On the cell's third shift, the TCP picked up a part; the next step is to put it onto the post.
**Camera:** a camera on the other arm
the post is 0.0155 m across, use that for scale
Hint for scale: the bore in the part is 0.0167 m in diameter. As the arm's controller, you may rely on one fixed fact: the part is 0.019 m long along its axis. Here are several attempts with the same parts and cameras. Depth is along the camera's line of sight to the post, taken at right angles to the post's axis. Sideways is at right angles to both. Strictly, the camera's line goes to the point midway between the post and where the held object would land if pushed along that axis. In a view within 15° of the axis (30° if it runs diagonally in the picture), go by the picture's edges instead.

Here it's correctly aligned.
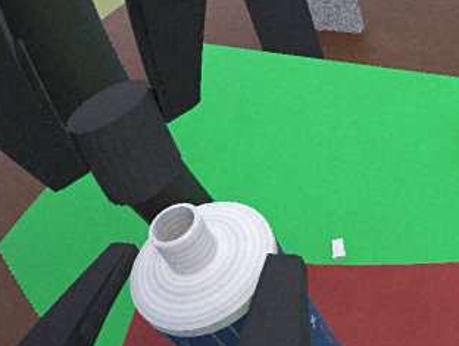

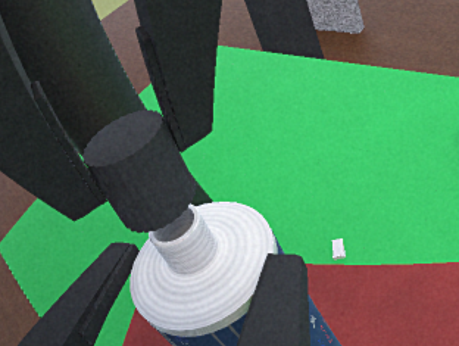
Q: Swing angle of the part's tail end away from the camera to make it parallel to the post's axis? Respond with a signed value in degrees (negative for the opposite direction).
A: 0

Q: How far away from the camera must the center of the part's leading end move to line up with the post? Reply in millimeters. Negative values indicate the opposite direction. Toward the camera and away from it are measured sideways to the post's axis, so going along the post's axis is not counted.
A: 0.3

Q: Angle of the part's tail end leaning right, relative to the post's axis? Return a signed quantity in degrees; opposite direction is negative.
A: 0

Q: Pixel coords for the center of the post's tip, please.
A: (173, 223)

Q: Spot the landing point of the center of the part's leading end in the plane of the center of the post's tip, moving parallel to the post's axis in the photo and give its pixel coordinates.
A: (173, 224)

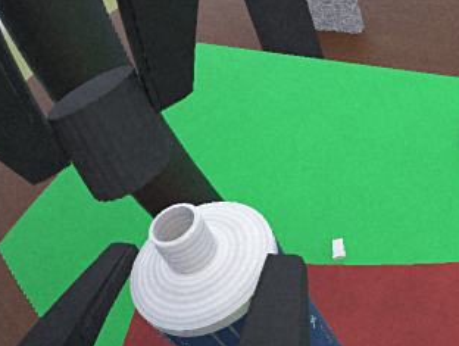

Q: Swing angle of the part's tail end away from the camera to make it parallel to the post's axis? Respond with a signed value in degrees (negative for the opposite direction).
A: -5

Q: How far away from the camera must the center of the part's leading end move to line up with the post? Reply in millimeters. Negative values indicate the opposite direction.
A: 7.0

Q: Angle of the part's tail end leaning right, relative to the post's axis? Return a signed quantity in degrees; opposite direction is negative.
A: -1

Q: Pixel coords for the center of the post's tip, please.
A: (173, 223)

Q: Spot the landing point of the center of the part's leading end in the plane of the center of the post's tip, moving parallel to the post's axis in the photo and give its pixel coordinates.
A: (177, 241)

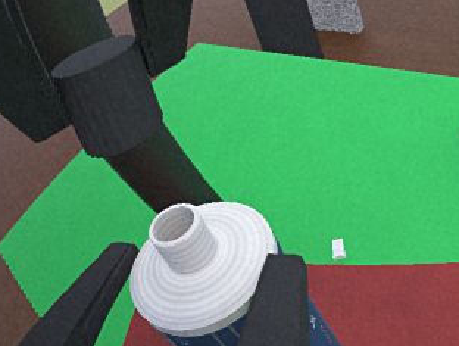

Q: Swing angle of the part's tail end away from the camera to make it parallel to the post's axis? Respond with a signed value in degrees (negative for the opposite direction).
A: 0

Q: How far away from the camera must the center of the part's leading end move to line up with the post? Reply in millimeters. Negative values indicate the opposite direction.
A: -4.1

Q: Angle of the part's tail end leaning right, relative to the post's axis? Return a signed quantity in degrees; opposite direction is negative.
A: 3

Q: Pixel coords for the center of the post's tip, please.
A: (173, 223)

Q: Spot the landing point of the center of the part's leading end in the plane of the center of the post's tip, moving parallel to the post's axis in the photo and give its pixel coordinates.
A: (170, 214)

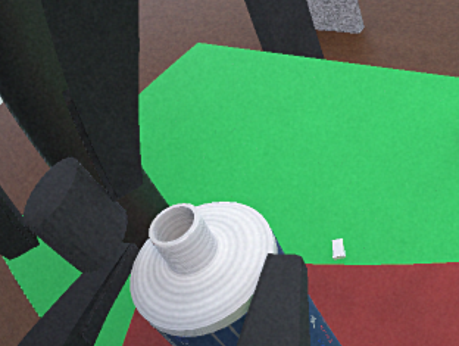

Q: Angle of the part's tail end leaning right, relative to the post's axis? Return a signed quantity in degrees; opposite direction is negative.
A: -12

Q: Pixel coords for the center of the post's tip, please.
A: (173, 223)

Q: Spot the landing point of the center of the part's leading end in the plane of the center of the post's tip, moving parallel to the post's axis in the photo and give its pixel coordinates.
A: (105, 245)

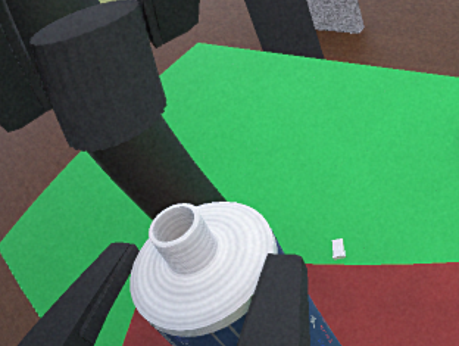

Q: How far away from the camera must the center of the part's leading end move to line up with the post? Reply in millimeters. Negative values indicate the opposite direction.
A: 14.8

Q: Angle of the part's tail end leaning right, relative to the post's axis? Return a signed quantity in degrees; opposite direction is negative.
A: 5

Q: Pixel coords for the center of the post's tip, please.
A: (173, 223)

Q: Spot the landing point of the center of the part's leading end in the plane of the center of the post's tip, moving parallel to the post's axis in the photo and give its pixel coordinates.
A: (195, 253)
